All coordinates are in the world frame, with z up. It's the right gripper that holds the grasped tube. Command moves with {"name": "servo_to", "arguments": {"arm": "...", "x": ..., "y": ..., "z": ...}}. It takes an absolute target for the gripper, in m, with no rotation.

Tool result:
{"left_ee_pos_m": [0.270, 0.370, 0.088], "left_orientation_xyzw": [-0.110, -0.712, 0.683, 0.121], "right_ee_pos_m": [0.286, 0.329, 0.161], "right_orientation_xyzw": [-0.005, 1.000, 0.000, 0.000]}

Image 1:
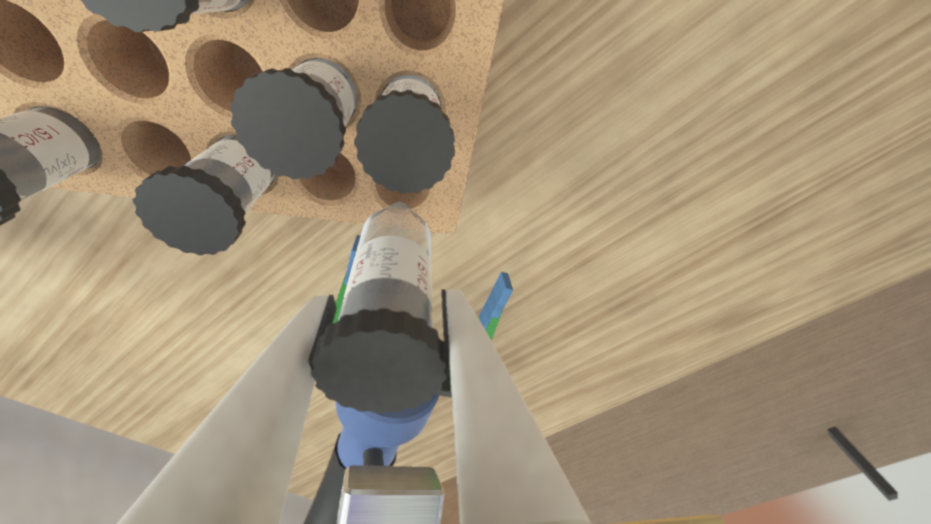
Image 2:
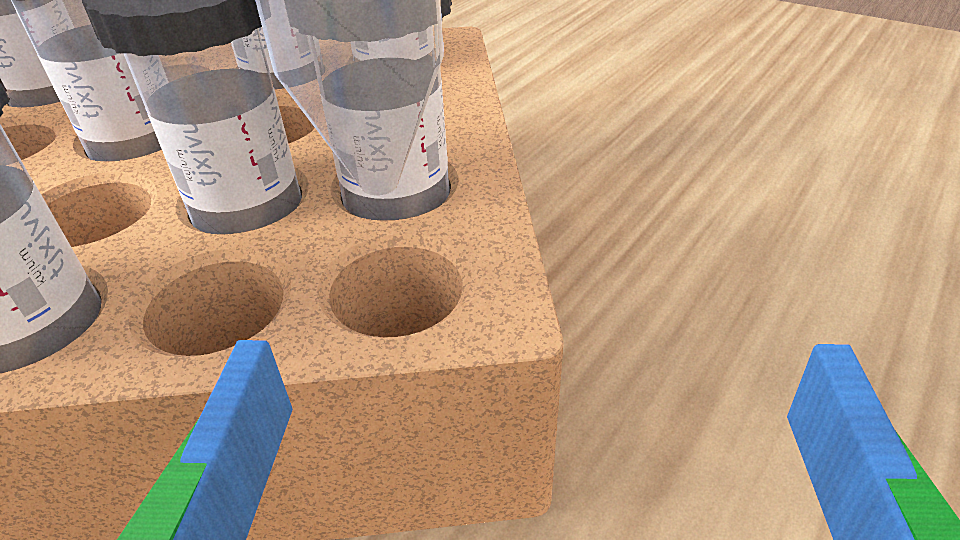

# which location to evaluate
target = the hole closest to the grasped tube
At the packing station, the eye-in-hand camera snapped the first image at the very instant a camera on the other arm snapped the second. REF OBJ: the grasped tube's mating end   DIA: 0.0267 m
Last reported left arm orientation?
[-0.110, -0.712, 0.683, 0.121]

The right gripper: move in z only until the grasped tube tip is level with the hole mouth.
{"name": "servo_to", "arguments": {"arm": "right", "x": 0.286, "y": 0.329, "z": 0.138}}
